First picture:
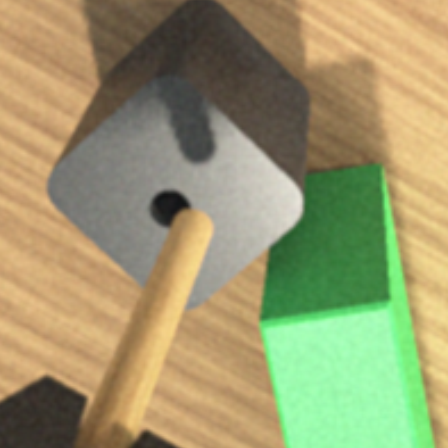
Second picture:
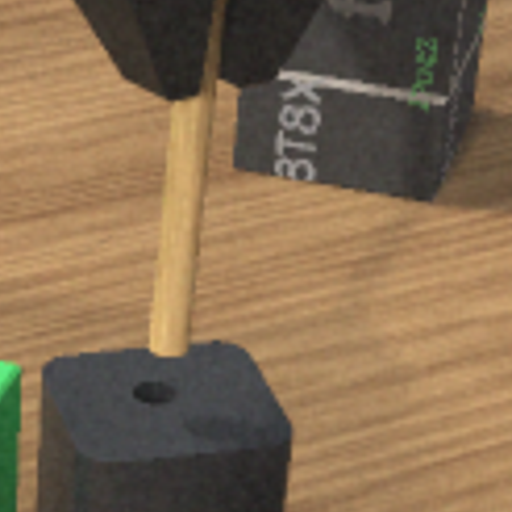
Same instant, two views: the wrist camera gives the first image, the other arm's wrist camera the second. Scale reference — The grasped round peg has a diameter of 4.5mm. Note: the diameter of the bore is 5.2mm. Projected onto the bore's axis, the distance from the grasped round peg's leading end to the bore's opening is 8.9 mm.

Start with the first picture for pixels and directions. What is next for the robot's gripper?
Swing the grasped round peg's rear end 5 deg right and 2 deg towards the camera, pivoting on its tip. Shift the grasped round peg 3.1 mm left and 4.4 mm away from the camera. Then guide it straight in.
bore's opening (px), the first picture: x=170, y=208
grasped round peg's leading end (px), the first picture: x=193, y=225
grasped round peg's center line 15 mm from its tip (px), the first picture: x=156, y=315
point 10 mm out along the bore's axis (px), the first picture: x=154, y=258
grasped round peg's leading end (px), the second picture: x=168, y=349
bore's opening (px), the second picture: x=154, y=392
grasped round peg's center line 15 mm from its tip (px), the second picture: x=181, y=224
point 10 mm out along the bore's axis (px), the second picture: x=160, y=316
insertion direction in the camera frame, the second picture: [-0.01, 0.84, 0.55]
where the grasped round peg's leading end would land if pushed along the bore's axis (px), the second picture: x=163, y=417
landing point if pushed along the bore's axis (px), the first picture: x=204, y=183
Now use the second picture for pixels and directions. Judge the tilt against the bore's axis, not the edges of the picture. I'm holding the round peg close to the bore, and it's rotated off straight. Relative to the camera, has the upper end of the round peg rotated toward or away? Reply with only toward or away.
away
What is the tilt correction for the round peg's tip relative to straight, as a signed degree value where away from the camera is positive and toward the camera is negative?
+5°
